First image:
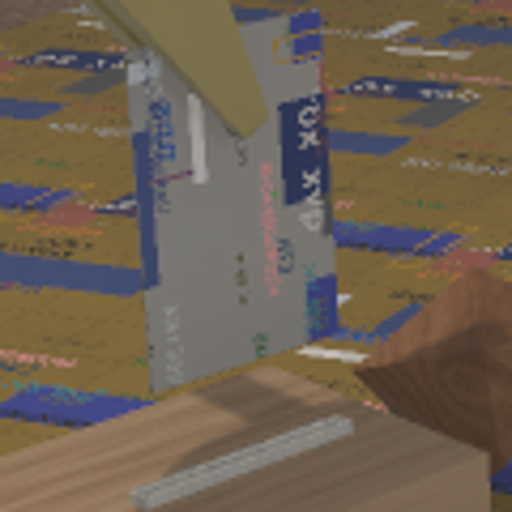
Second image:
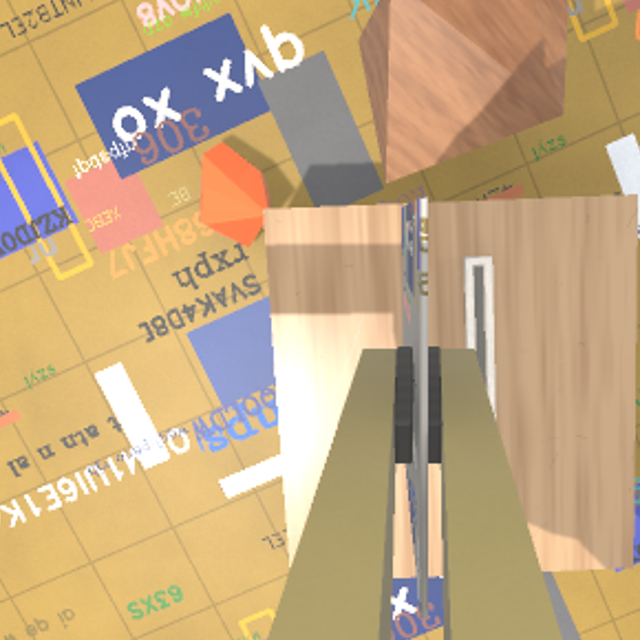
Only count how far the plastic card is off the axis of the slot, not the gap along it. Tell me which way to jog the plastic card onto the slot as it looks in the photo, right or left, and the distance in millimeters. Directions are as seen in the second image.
Right, 18.8 millimeters

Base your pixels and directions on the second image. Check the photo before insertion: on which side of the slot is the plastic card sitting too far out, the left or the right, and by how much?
The left, 18.8 mm

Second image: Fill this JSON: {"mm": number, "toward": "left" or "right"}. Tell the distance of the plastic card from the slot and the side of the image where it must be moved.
{"mm": 18.8, "toward": "right"}

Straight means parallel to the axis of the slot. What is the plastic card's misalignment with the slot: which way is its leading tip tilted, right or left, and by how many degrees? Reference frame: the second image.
Left, 2 degrees

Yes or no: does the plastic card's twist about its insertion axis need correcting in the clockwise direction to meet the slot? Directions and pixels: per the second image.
No

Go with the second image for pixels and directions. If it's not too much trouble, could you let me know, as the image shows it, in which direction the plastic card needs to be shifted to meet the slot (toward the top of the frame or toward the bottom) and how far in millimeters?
Toward the bottom of the frame, 14.4 mm

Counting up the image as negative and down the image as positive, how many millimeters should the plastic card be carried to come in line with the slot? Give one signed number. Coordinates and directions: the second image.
+14.4 mm

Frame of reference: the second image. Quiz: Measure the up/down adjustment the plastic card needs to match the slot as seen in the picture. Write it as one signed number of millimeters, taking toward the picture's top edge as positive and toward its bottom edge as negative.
-14.4 mm
